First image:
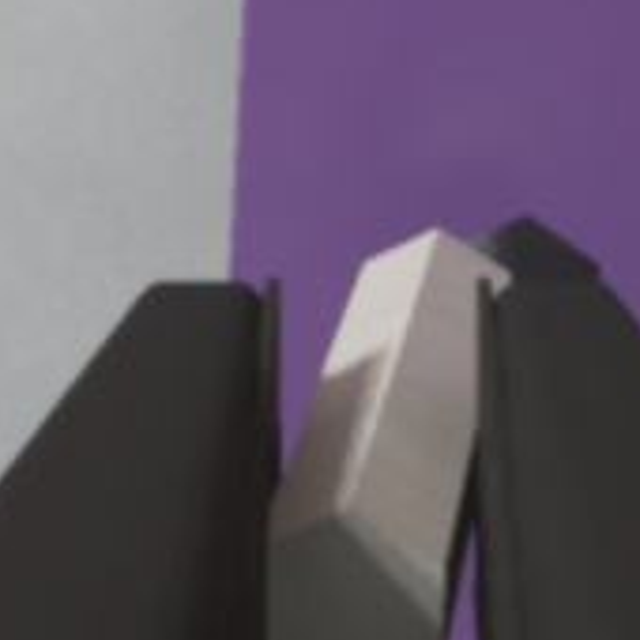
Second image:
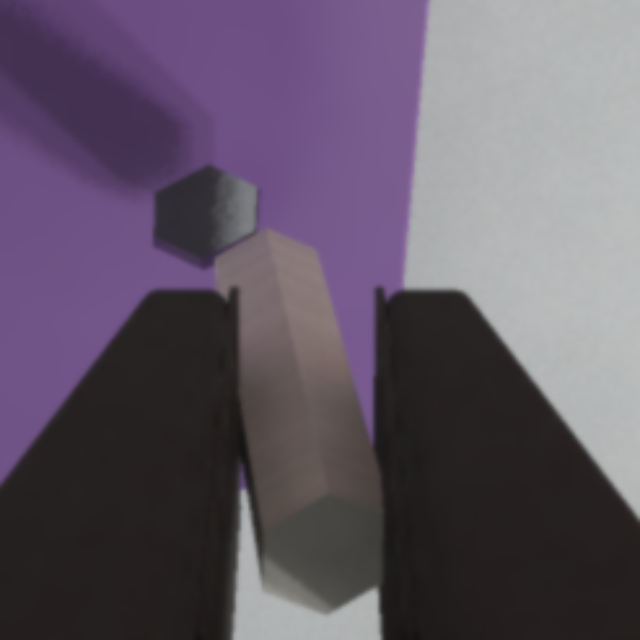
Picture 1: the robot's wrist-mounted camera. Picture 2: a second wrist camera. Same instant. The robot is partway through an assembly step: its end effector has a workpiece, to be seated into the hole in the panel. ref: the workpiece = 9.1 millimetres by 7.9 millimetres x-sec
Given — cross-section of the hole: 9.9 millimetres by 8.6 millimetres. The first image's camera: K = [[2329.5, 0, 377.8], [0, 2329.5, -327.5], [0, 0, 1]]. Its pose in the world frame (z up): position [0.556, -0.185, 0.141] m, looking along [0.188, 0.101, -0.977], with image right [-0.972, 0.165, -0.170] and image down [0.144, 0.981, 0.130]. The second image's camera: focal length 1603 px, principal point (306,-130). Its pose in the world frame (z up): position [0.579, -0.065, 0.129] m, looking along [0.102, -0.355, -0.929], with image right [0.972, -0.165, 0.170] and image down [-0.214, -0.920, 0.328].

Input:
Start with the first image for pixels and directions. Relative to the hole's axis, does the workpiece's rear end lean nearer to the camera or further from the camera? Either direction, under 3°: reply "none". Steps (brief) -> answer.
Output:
If it were straight, the workpiece would be seen about 24° from end-on
It's seen about 25° from end-on
Its rear end leans 25 - 24 = 1° further from the camera, so its leading end points nearer to the camera
Final answer: none

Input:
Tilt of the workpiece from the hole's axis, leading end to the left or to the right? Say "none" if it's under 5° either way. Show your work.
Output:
Leading end at (437,308)
30 mm back along its center line: (348,609)
If it were straight, that would be at (331,596)
The difference has a component of 20.0 px to the right
At about 24.37 px/mm, that's 20.0 / 24.37 = 0.8 mm
Its rear end leans asin(0.8 / 30) = 2° that way, so its leading end points to the left
Final answer: none
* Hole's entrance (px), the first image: (522,297)
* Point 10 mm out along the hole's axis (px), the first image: (501,372)
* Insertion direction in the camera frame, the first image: [0.17, -0.13, 0.98]
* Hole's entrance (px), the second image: (206,217)
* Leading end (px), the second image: (266,279)
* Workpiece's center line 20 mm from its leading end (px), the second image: (303,446)
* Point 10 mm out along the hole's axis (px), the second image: (221,288)
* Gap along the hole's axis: 6.7 mm
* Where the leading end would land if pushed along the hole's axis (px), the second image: (254,233)
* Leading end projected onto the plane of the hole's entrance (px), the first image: (454,261)
